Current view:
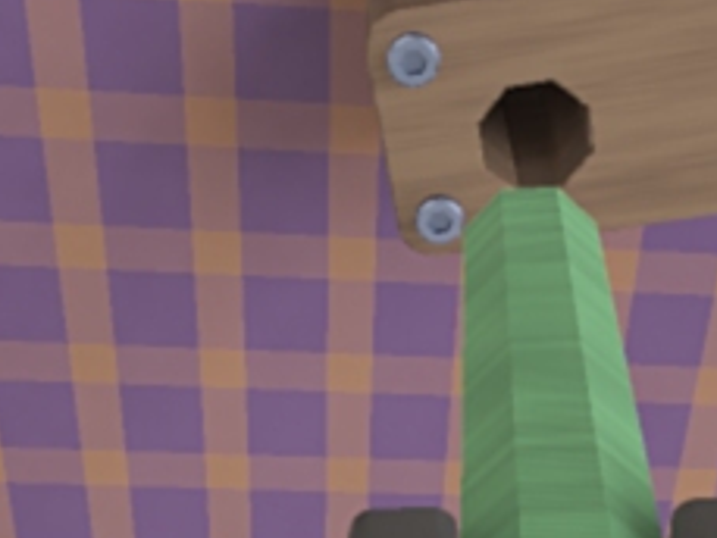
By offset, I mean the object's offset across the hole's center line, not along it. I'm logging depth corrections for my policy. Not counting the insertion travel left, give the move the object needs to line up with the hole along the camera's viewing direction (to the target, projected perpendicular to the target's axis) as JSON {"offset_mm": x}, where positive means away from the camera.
{"offset_mm": 1.7}
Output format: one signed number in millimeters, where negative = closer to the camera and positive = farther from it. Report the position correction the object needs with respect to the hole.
1.7
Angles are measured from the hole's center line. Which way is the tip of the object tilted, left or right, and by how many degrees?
Right, 2 degrees
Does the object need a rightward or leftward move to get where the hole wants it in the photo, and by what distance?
Rightward, 3.3 mm
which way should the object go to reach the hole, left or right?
right
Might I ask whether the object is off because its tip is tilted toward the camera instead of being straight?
No
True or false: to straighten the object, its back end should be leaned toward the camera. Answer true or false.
false
